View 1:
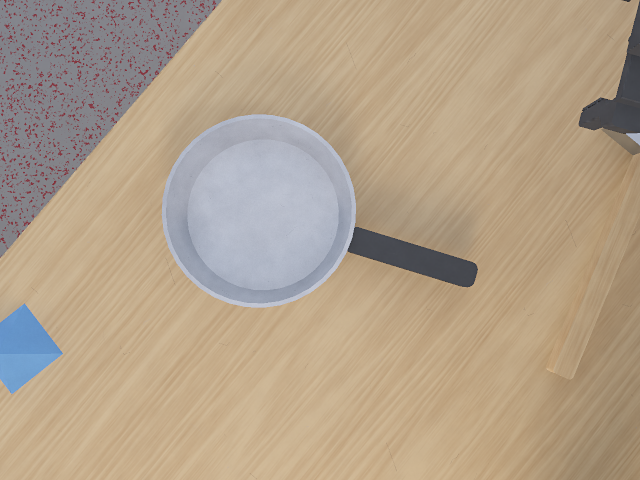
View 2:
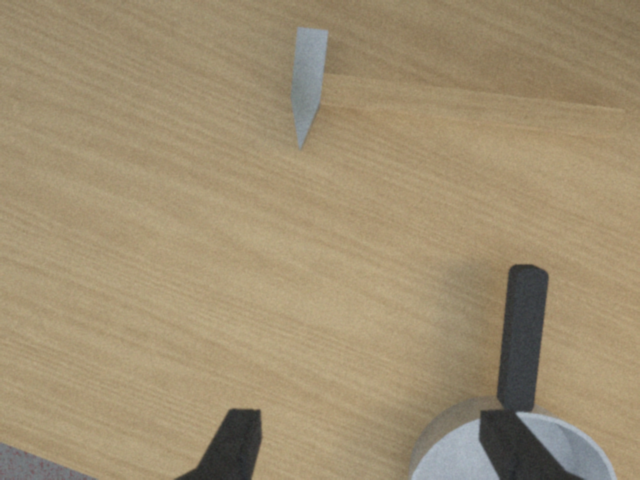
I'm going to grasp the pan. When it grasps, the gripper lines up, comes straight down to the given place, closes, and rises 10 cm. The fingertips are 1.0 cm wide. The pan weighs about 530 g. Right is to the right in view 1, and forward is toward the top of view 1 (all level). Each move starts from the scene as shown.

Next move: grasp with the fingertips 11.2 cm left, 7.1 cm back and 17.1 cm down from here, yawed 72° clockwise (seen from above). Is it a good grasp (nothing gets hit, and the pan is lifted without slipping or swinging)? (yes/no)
no

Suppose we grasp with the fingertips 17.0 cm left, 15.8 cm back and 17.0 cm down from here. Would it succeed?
No
